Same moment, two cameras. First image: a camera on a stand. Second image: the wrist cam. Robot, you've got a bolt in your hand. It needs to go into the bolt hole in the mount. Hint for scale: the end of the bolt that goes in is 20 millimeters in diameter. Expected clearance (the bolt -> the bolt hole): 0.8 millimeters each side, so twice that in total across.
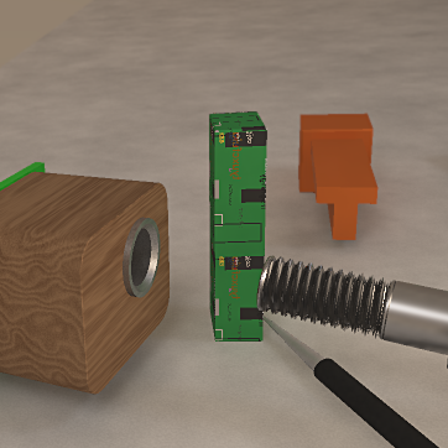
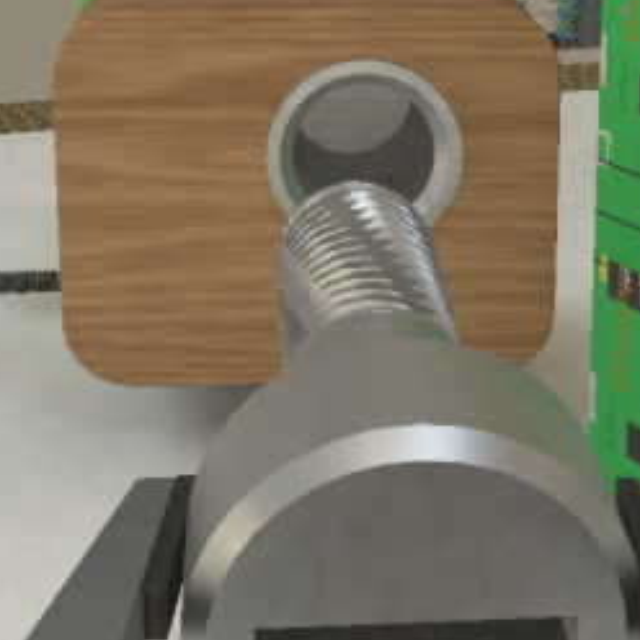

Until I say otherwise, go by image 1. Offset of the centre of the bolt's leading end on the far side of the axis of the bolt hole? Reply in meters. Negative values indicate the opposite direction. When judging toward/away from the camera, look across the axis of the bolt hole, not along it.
-0.0029
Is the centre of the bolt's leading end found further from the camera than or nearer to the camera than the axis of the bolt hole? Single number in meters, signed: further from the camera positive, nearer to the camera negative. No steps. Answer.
-0.0029
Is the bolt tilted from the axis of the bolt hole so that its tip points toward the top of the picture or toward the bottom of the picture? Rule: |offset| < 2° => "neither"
Up
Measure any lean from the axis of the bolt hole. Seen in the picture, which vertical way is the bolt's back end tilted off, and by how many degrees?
Down, 4.4°
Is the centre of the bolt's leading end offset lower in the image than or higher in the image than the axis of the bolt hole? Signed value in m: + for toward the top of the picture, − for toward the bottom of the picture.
-0.0027
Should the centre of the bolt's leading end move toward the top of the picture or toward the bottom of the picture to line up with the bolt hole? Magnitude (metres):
0.0027 m up
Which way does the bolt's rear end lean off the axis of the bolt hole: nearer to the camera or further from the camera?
Further
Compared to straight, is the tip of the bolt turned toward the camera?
Yes
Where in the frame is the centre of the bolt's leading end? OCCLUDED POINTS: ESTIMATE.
(264,282)
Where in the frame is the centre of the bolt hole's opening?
(145,257)
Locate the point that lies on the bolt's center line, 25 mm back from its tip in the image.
(341,299)
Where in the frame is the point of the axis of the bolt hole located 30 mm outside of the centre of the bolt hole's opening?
(224,269)
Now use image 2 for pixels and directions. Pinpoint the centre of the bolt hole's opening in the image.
(364,157)
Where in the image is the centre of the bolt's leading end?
(355,252)
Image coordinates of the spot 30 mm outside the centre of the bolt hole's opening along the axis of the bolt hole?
(377,210)
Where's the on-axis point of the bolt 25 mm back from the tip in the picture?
(368,335)
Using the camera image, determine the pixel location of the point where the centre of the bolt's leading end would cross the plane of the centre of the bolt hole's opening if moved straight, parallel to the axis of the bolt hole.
(339,165)
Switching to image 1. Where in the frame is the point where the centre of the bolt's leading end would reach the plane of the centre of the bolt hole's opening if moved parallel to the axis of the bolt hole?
(141,264)
